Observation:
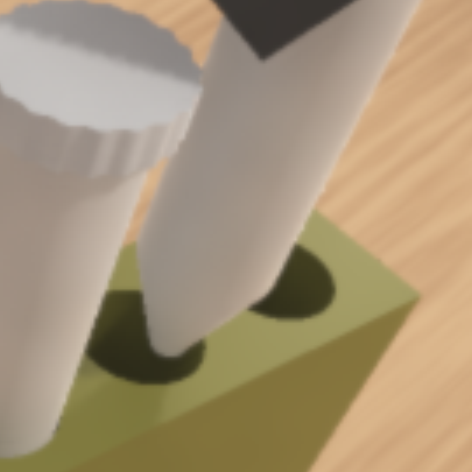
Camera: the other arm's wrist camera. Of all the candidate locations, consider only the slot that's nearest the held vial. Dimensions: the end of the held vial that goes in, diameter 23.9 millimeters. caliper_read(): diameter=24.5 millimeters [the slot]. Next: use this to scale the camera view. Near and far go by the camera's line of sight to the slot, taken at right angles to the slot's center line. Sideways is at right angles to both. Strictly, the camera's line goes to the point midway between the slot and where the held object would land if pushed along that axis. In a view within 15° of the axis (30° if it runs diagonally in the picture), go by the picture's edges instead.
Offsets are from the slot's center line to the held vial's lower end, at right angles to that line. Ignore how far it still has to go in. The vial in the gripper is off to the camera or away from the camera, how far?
To the camera, 1.9 mm.
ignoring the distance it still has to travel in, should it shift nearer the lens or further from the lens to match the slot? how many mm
further from the lens, 1.9 mm
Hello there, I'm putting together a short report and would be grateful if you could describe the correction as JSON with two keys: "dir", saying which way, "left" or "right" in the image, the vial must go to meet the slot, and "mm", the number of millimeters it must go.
{"dir": "left", "mm": 5.0}
